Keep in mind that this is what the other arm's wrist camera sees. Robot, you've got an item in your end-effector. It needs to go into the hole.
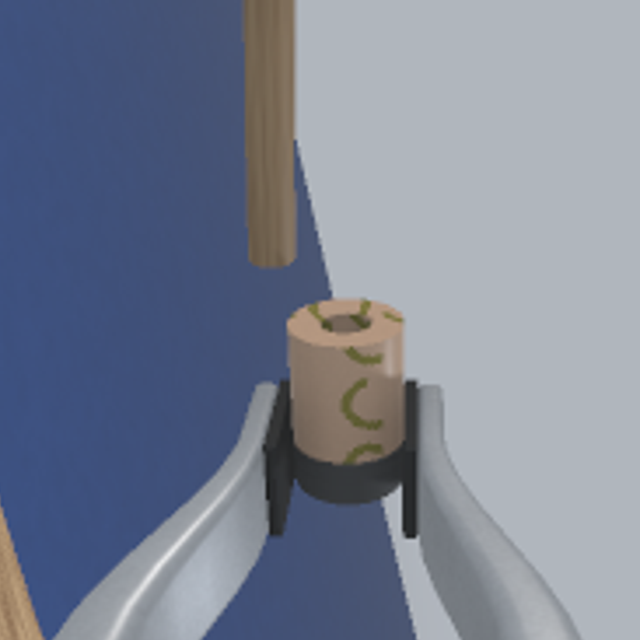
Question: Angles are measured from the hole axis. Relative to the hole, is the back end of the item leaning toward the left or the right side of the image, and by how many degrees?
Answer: Toward the right side, 2 degrees
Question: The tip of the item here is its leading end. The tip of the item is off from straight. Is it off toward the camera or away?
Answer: away
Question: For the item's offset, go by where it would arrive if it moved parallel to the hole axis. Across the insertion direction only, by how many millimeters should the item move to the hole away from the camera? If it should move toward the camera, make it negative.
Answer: -9.6 mm
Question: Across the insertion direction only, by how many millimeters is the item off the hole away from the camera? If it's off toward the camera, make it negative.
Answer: +9.6 mm
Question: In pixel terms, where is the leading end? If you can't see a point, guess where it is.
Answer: (271, 257)
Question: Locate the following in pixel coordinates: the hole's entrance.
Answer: (345, 321)
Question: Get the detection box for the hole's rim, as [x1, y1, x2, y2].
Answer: [320, 311, 371, 332]
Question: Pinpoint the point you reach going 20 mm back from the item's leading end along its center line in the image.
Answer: (269, 119)
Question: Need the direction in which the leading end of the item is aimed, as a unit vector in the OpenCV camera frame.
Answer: [-0.06, 0.81, 0.58]
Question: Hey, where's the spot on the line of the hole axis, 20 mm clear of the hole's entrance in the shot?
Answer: (342, 174)
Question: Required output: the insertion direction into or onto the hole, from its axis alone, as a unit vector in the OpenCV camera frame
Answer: [-0.01, 0.87, 0.49]
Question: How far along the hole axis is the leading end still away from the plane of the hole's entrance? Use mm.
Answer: 5.8 mm
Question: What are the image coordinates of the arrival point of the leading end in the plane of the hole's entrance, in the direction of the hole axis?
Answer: (273, 296)
